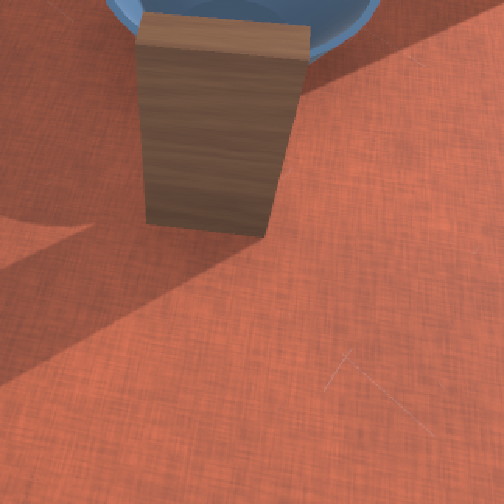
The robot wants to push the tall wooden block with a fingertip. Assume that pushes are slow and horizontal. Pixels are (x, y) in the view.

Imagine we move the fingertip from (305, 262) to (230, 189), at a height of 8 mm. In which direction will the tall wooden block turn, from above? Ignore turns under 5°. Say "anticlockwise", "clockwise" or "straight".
anticlockwise
